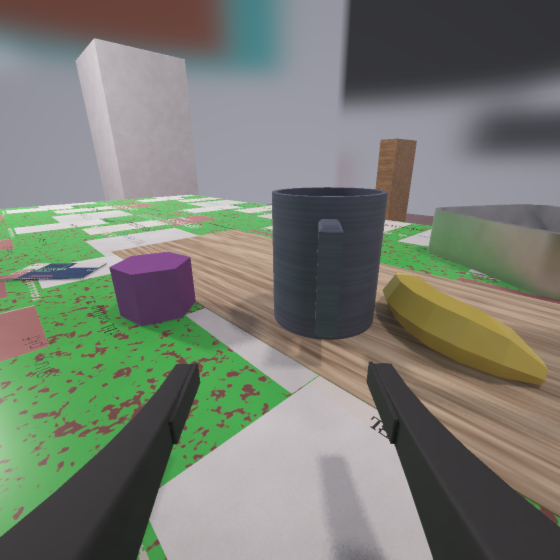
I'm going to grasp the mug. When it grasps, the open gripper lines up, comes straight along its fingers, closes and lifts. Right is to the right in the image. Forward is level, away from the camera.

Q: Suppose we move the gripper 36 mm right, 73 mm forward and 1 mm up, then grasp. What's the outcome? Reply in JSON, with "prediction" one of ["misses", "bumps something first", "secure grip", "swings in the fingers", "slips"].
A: {"prediction": "secure grip"}

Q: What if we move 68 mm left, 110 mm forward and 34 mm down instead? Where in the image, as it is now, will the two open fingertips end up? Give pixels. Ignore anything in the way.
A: [151, 314] and [231, 314]

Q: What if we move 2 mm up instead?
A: [198, 368] and [367, 367]

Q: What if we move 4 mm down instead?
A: [200, 380] and [366, 380]

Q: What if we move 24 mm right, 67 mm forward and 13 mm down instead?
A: [271, 315] and [374, 315]

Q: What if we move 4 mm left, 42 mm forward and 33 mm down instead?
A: [218, 370] and [332, 370]

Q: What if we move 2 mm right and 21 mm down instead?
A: [209, 416] and [366, 416]

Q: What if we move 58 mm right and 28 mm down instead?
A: [354, 429] and [509, 429]
